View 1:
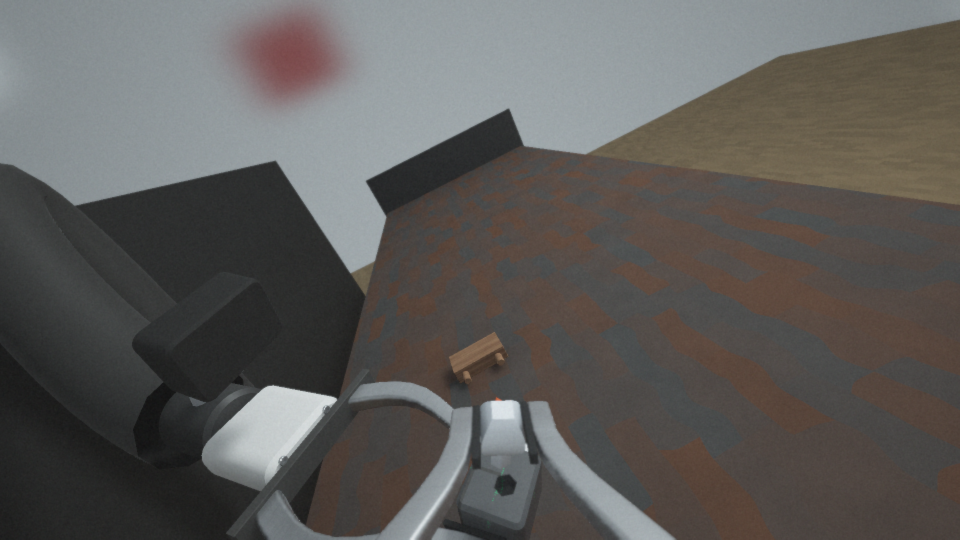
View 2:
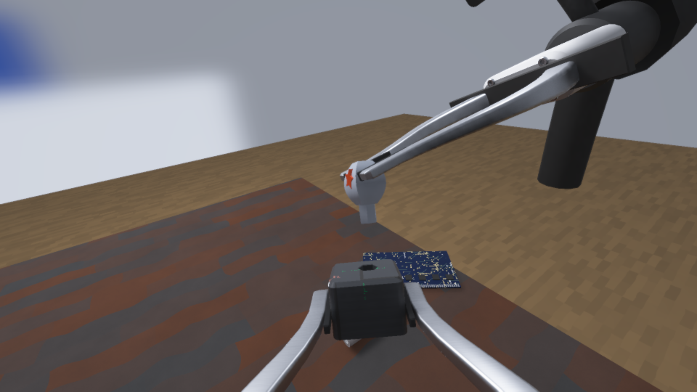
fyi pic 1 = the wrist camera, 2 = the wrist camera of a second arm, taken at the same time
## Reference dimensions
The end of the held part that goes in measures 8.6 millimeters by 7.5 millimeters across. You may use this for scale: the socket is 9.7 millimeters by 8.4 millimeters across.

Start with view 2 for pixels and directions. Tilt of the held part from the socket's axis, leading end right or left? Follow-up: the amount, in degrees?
right, 1°

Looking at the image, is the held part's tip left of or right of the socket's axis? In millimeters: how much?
right, 2 mm

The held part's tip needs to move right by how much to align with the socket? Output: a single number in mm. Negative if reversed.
-2

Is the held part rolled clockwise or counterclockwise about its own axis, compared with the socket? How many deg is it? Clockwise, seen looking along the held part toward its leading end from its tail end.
counterclockwise, 23°

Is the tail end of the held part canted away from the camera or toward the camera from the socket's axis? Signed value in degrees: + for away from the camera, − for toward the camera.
5

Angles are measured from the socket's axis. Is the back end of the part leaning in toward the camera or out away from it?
away

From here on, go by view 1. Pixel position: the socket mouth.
[505, 484]

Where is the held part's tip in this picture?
[500, 459]

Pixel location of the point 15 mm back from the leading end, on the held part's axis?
[501, 435]

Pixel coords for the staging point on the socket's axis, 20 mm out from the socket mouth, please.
[502, 456]

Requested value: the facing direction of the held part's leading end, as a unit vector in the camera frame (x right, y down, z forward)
[0.00, 0.84, 0.54]

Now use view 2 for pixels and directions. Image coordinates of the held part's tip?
[368, 222]

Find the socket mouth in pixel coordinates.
[368, 267]

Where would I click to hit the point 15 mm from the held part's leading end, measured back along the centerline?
[365, 191]

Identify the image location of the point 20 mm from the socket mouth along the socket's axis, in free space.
[364, 227]

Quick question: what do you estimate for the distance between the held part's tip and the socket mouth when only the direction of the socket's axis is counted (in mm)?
22 mm

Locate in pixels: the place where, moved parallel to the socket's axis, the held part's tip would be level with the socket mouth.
[373, 266]

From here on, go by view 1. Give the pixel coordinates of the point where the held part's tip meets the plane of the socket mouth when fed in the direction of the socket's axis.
[503, 490]

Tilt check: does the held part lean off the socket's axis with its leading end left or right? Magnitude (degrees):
left, 5°

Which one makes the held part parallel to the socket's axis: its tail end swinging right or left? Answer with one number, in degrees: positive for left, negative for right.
5
